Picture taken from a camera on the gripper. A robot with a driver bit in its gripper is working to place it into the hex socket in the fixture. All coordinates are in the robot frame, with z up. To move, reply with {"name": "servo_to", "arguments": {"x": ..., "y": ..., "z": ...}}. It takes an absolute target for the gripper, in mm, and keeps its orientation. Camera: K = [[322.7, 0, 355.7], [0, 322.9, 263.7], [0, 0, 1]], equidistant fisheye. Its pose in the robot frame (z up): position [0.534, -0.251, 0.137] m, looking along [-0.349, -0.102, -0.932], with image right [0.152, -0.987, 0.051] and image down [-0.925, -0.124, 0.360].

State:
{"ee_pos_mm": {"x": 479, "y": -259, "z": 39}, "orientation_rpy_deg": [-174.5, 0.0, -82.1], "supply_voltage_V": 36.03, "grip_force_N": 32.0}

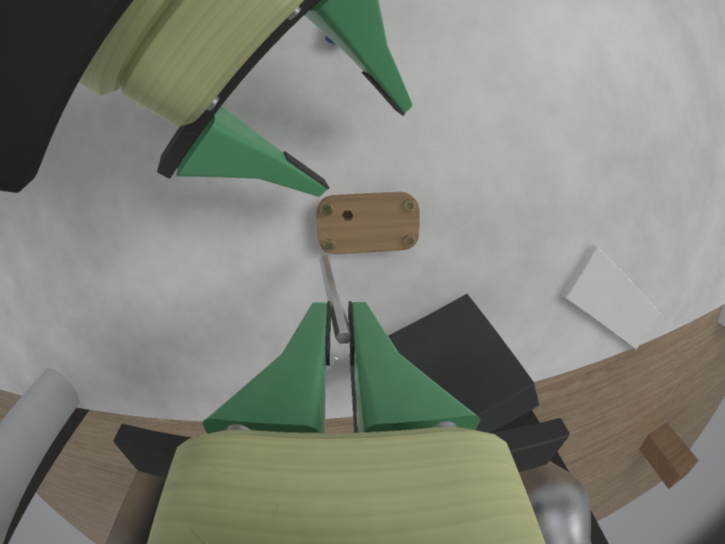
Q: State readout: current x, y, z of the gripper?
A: {"x": 479, "y": -259, "z": 39}
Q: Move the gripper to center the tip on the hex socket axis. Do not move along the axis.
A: {"name": "servo_to", "arguments": {"x": 499, "y": -267, "z": 39}}
